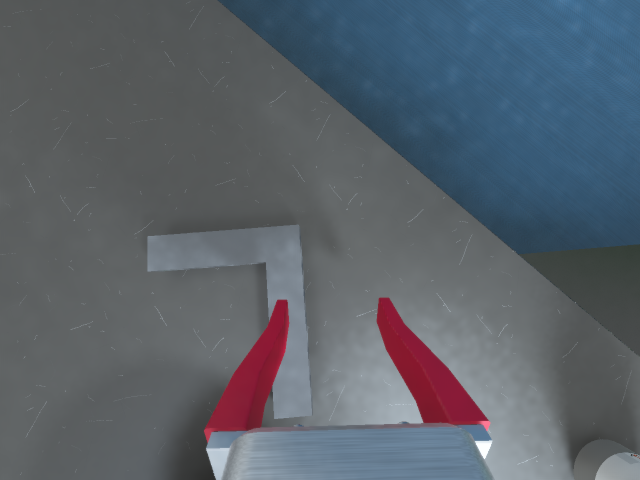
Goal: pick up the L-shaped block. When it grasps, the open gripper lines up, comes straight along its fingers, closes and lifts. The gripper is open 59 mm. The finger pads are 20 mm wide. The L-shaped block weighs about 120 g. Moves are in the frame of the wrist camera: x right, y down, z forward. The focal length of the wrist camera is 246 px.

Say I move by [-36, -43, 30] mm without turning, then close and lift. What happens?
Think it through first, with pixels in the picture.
Open fingertips: [247, 245] and [323, 244]
Their height above the table: 27 mm
Way in: clear.
Between the pads: nothing. They close 4 mm short of it.
Answer: The fingers miss it, and close on air.
